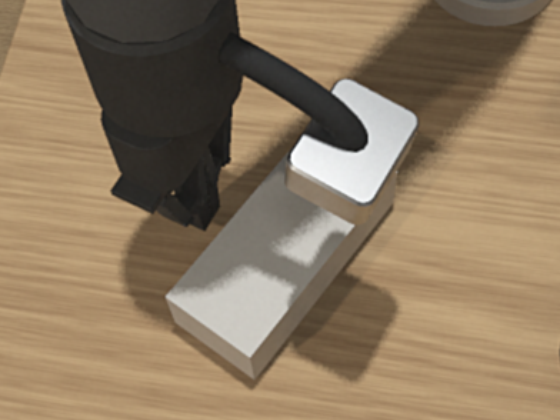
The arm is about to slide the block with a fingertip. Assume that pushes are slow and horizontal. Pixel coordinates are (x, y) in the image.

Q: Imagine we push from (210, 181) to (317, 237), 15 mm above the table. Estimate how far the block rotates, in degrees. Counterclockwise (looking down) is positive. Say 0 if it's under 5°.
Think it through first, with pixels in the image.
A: In the image, it goes mostly right.
The center of mass is at (285, 247).
The push's line passes above the center of mass.
Pushing right, above the center of mass, turns it clockwise.
Answer: -23
